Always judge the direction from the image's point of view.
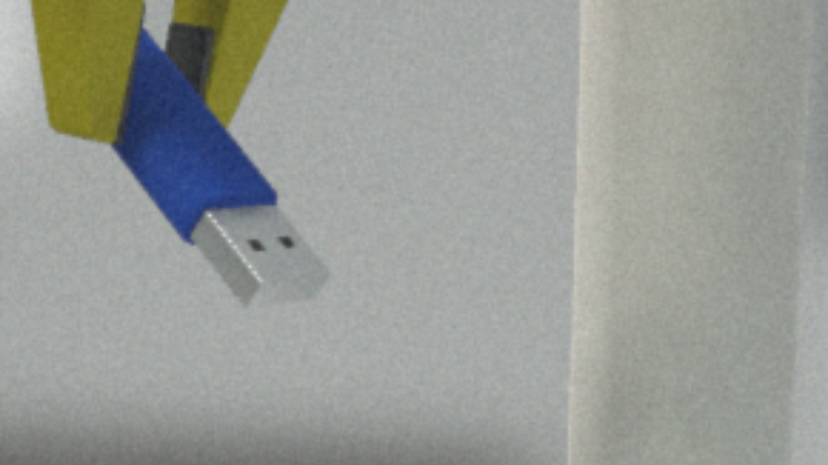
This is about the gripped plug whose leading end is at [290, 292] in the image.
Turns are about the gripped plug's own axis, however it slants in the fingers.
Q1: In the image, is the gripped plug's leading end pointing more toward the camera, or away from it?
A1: Toward

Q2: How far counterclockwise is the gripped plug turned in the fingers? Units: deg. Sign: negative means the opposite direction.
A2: +17

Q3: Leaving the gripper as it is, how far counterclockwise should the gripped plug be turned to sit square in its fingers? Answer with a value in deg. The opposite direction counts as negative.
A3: -17
